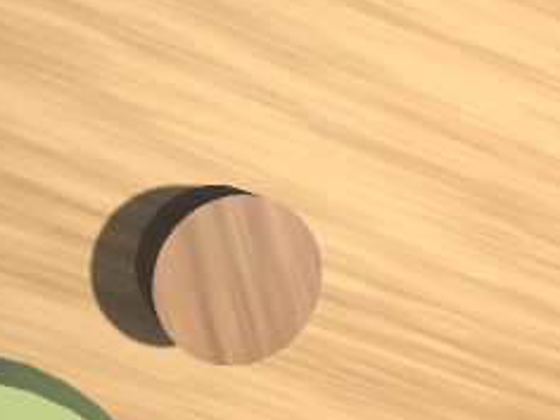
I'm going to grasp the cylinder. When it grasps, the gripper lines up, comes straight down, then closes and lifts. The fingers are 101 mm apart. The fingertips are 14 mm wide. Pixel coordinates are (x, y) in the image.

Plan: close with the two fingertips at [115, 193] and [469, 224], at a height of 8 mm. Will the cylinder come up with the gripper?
No.
